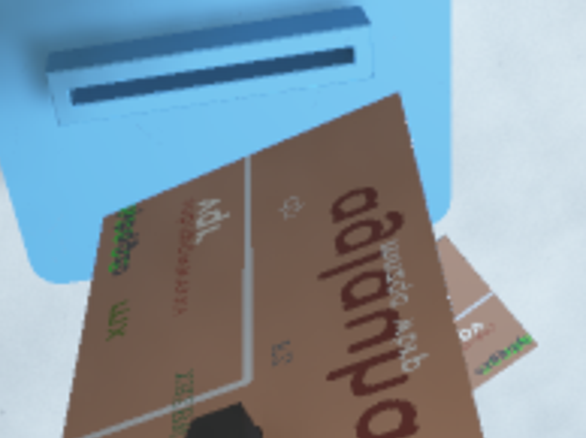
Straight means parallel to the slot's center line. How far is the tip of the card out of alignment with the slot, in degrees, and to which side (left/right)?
5.8 degrees, right

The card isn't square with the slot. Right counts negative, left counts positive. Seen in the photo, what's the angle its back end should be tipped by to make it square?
-5.8°

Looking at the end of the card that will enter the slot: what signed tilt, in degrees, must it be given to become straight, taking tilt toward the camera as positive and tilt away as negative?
-3.9°

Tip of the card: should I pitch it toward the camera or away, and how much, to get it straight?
Away, 3.9°

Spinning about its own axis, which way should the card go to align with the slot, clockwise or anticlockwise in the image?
It should go clockwise.

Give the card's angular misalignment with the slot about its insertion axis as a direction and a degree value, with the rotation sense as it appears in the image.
anticlockwise 18.1 deg

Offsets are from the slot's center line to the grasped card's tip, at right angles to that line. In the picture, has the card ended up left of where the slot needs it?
No

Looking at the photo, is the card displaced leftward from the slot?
No

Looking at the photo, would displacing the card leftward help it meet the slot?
Yes
